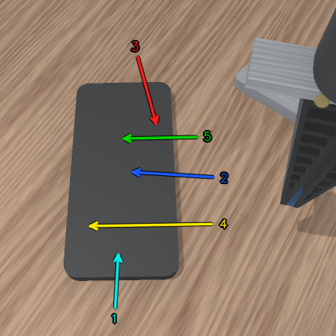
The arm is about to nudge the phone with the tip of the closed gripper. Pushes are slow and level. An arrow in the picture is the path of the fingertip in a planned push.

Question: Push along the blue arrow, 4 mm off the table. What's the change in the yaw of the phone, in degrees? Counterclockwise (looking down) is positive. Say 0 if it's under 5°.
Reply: 0
